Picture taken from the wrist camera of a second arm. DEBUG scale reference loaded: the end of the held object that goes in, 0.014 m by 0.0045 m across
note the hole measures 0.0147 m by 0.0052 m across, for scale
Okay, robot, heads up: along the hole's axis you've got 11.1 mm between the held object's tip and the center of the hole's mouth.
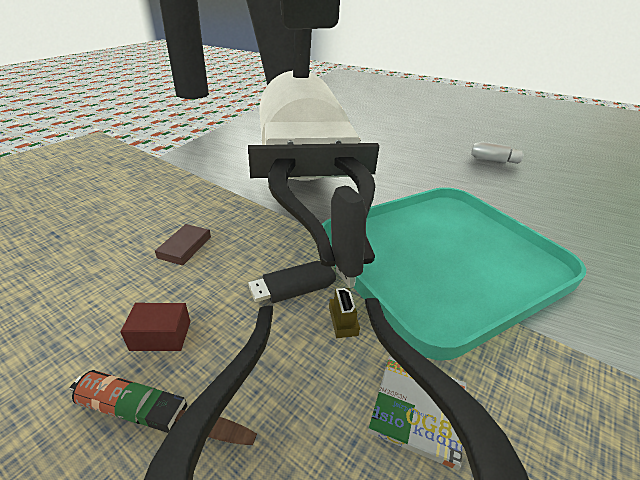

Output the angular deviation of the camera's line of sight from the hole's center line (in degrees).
44 degrees

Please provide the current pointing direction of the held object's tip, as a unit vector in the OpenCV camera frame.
[0.03, 0.79, 0.62]

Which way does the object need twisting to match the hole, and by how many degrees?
Clockwise, 18°

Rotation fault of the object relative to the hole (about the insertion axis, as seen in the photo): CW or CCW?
CCW

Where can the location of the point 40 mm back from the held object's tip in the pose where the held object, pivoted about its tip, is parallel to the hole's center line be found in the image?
[354, 211]

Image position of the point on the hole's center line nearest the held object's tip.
[347, 284]

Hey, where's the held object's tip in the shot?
[346, 278]

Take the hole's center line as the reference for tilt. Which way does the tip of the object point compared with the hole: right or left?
Right

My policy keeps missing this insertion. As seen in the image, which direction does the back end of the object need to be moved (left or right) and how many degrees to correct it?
Right, 4 degrees

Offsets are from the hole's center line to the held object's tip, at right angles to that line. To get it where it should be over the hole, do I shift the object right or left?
right

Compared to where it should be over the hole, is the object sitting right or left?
left

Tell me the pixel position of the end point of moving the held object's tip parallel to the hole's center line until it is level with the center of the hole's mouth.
[344, 293]

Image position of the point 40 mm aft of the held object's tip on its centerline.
[348, 212]

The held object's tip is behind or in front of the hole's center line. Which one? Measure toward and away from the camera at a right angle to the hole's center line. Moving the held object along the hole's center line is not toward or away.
behind

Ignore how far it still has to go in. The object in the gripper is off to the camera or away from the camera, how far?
Away from the camera, 4.3 mm.

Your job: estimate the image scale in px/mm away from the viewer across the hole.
1.4
